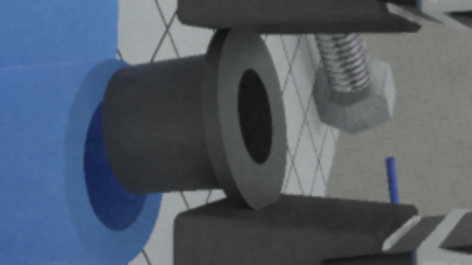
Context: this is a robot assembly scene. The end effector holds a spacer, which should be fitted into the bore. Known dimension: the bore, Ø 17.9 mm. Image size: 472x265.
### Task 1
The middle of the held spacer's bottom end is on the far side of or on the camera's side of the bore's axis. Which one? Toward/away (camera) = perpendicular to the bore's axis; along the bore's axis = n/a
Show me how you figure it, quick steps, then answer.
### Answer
Leading end at (135, 129), bore at (119, 161)
Gap along the axis ≈ 0.8 mm
Pushed straight in, it lands at (129, 129)
Its miss has a component of 10.4 px away from the camera
Scale that way ≈ 3.66 px/mm
Offset = 10.4 / 3.66 = 2.8 mm
So: Far side
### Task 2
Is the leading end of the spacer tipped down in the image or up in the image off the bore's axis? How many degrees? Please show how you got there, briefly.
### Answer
Leading end at (135, 129)
10 mm back along its center line: (204, 122)
If it were straight, that would be at (204, 128)
The difference has a component of 6.0 px up in the image
At about 7.88 px/mm, that's 6.0 / 7.88 = 0.8 mm
Its back end leans asin(0.8 / 10) = 5° that way, so its leading end points down in the image
So: Down, 5 degrees
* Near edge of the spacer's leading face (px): (102, 128)
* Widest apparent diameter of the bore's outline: 138 px
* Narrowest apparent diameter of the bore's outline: 67 px
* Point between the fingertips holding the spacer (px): (214, 115)
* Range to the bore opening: 10.4 cm
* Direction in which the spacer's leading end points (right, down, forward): [-0.85, 0.12, 0.51]
